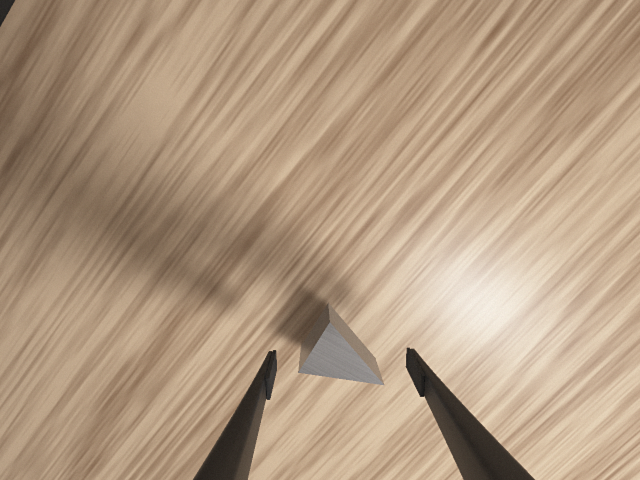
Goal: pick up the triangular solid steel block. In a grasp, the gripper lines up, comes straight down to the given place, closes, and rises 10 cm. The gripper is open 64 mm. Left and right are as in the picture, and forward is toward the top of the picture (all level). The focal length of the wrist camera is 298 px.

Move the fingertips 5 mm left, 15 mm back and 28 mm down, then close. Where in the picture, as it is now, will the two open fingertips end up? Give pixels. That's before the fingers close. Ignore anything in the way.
(275, 356) and (383, 354)

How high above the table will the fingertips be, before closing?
9 mm

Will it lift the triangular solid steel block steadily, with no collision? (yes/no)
yes

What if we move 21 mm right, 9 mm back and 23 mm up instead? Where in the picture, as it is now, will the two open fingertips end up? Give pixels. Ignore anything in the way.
(318, 411) and (468, 408)
